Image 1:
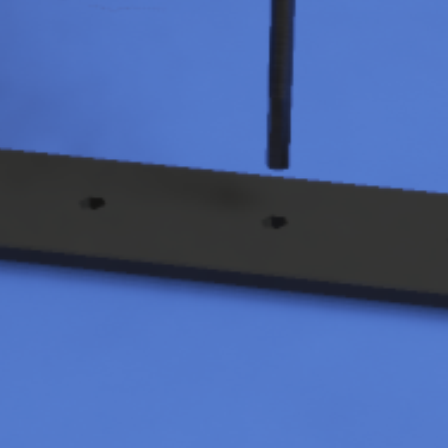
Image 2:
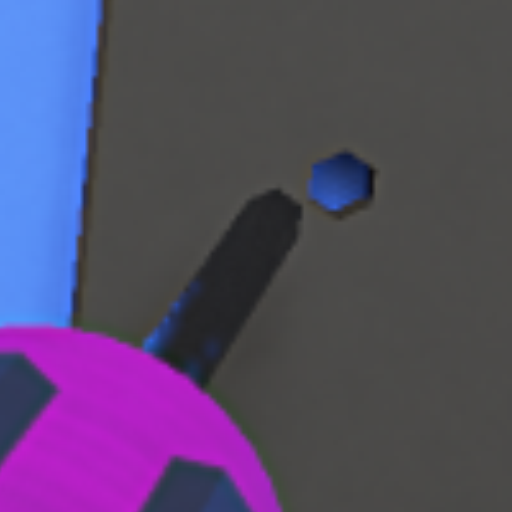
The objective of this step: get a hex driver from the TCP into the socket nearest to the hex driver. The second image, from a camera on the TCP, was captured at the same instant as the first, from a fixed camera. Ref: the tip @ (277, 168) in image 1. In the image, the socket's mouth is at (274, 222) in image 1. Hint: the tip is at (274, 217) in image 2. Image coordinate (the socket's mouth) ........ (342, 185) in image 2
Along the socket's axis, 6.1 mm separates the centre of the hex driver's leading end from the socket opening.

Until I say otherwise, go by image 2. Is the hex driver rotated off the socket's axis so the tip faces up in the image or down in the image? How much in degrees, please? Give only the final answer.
0.4° down
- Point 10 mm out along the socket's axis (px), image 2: (365, 228)
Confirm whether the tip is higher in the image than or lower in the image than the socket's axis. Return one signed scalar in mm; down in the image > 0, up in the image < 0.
0.3
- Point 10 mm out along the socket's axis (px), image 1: (272, 156)
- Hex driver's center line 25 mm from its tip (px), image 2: (194, 337)
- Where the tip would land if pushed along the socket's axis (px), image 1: (278, 207)
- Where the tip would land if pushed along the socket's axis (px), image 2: (263, 191)
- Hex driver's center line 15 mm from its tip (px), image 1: (281, 60)
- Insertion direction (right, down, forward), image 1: [0.06, 0.87, 0.49]
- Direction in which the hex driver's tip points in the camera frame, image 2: [0.26, -0.32, 0.91]
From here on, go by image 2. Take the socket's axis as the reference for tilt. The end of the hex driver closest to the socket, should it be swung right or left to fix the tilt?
It should be swung left.
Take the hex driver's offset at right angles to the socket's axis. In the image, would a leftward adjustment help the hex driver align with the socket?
No
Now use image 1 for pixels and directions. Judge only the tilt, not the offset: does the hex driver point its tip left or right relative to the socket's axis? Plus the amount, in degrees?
3.4° left
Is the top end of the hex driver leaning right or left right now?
Right
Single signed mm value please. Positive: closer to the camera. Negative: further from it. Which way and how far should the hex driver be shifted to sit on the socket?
4.3
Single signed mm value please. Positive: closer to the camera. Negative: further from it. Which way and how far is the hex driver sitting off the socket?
-4.3
